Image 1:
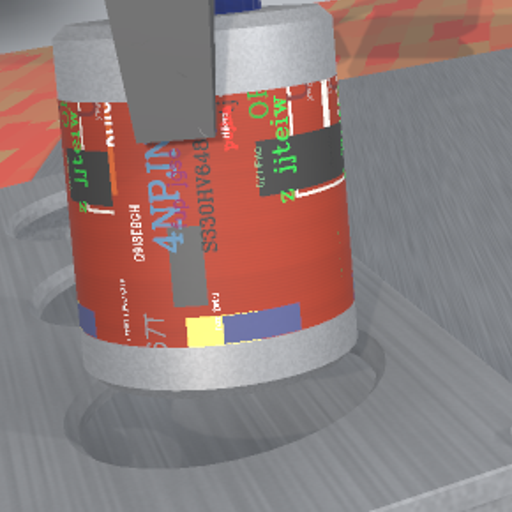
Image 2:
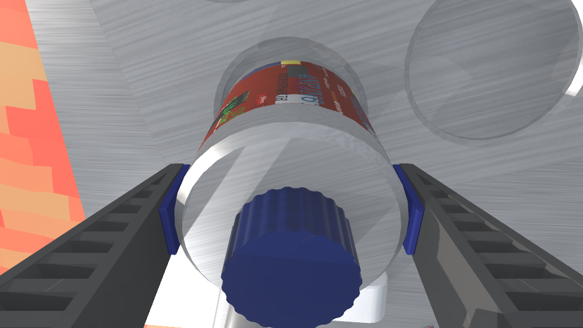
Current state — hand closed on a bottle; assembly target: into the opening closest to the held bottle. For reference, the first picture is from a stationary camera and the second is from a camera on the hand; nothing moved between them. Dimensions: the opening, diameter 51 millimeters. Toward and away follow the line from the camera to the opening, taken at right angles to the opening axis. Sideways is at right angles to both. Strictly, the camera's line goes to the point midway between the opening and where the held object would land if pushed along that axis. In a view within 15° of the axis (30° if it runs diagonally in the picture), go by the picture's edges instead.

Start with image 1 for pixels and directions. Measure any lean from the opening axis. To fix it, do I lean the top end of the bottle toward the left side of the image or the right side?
Left side

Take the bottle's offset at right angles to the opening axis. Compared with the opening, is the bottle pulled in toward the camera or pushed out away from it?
Pushed out

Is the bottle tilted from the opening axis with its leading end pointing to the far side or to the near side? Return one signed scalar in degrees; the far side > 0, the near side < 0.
-6

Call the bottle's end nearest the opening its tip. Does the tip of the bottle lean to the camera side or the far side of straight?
It leans to the camera side, by 6°.
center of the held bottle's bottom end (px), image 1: (222, 357)
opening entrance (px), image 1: (224, 385)
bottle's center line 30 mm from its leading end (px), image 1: (206, 181)
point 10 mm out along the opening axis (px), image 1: (213, 330)
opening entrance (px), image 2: (289, 119)
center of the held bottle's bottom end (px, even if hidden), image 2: (291, 123)
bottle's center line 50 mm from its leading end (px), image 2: (291, 212)
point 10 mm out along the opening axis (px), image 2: (285, 127)
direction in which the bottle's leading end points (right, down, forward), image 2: [0.00, -0.48, 0.88]
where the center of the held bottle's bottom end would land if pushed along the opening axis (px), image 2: (292, 120)
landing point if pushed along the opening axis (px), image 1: (227, 381)
